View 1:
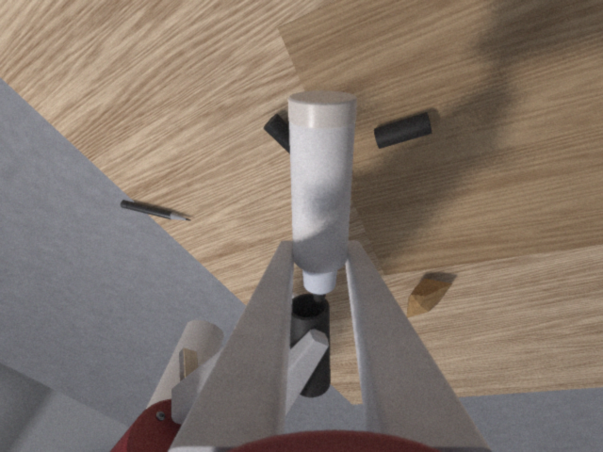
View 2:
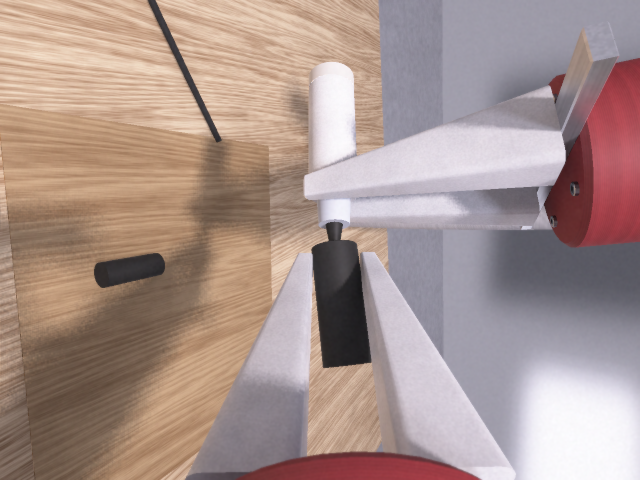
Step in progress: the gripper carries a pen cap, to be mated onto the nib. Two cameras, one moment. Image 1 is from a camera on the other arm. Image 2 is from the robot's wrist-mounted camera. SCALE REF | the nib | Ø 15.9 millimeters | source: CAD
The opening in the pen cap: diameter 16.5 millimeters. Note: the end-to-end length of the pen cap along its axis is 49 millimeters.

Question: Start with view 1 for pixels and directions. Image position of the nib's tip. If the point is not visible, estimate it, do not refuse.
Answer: (319, 299)
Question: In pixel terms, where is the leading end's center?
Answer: (308, 305)
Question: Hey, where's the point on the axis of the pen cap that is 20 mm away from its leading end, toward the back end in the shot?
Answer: (309, 339)
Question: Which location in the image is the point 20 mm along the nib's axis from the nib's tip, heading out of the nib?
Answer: (318, 330)
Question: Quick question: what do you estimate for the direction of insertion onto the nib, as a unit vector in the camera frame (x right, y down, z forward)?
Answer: [0.00, -0.87, -0.49]
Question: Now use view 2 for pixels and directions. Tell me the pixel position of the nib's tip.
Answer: (334, 244)
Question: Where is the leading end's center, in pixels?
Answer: (334, 246)
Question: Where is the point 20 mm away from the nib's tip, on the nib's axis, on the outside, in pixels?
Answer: (335, 289)
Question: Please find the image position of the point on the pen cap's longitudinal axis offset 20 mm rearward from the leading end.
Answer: (339, 292)
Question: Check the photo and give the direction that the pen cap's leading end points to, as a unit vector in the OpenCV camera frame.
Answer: [-0.11, -0.95, 0.31]
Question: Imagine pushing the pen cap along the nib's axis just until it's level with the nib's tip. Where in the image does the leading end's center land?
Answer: (334, 240)
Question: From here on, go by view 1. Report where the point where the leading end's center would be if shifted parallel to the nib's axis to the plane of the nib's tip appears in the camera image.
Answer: (308, 301)
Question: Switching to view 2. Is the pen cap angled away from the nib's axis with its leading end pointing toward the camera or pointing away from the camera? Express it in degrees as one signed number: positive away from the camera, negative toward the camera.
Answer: 0
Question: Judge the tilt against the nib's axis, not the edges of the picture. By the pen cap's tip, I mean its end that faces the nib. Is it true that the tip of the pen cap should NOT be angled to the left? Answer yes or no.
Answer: yes
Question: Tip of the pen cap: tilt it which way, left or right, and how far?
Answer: 5° to the right
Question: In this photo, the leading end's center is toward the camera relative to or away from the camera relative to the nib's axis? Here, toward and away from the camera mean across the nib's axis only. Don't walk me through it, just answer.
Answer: Toward
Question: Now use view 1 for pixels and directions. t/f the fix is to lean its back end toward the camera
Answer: false
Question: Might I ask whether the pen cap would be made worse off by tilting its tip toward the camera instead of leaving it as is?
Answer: No
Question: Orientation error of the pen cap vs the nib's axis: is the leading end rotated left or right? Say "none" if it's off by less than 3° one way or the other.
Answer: none
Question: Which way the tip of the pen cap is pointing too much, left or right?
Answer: It points too much to the left.
